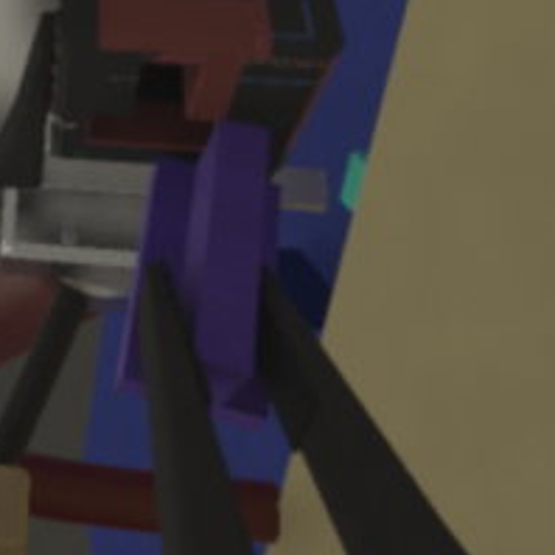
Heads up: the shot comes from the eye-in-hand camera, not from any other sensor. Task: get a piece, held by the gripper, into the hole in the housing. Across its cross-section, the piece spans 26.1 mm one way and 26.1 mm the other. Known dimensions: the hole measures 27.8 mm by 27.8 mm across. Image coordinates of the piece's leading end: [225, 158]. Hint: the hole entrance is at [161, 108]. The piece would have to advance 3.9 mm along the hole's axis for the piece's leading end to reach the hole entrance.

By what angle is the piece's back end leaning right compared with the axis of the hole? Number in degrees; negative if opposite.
-9

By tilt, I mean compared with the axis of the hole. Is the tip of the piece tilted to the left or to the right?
The tip is tilted to the right.

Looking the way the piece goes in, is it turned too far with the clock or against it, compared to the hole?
With it

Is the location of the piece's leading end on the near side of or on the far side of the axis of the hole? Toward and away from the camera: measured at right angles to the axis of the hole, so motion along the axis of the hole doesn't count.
Far side

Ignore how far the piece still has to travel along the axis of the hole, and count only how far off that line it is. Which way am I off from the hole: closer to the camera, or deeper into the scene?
Deeper into the scene.

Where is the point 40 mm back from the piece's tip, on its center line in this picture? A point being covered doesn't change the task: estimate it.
[206, 336]

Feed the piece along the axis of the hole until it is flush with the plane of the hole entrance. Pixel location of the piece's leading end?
[223, 143]
